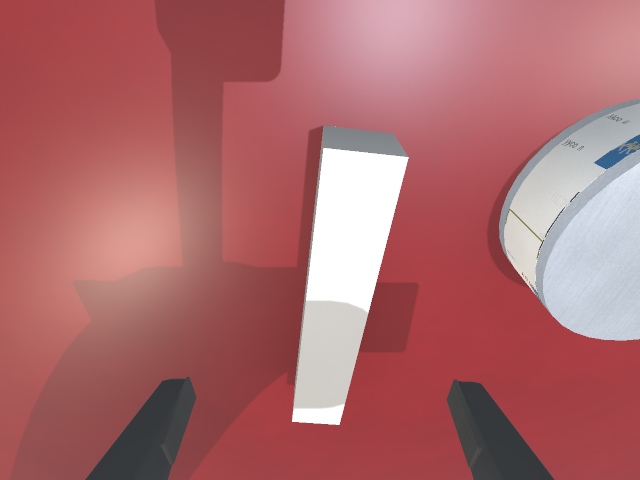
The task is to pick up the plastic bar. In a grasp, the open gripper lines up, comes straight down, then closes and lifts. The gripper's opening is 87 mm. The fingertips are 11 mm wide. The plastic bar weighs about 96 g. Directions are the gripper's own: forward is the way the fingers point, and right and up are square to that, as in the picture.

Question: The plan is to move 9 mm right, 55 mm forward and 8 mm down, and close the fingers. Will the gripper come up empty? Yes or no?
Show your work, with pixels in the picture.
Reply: Open fingertips: (252, 295) and (429, 296)
Their height above the table: 3 mm
Way in: clear.
The fingers overlap it by 23 mm from their tips.
Width at the pads: 27 mm
Once gripped, the pads press on it about 5° from head-on.
Weight: about 96 g
Center of mass: (333, 304), 3 mm horizontally from the middle of where it's gripped
The pads can hold that.
Answer: No
